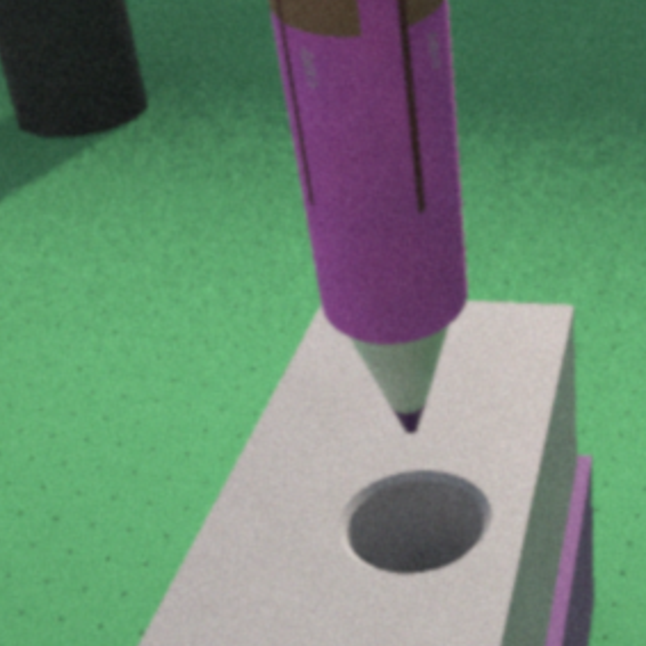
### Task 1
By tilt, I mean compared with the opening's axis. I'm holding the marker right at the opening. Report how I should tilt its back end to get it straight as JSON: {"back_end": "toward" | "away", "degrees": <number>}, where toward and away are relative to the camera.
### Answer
{"back_end": "away", "degrees": 8}
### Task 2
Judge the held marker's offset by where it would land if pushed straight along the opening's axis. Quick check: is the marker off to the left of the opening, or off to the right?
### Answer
It's off to the right.
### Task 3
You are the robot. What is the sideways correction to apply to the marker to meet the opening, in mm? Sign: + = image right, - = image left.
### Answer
-1 mm
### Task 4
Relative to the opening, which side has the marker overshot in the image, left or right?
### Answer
Right
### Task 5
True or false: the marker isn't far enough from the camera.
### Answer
True
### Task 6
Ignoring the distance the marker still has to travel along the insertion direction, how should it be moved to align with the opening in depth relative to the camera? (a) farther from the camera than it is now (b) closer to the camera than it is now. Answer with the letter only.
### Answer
a
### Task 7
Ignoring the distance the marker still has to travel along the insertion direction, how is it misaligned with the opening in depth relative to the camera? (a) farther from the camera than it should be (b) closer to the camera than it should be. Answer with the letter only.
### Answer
b
